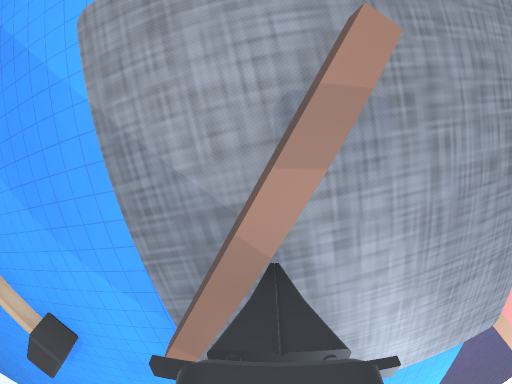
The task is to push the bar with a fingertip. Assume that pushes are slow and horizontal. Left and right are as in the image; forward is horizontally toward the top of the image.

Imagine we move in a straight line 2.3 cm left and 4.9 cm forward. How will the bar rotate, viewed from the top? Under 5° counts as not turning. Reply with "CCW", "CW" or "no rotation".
no rotation
